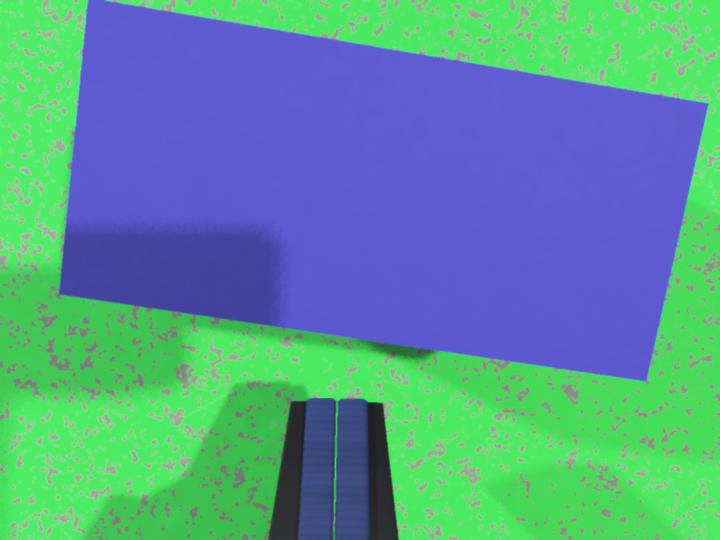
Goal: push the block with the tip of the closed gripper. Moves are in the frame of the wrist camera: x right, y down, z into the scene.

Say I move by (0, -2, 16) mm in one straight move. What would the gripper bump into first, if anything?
Nothing

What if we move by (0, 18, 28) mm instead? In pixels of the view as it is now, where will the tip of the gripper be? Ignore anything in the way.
(340, 474)
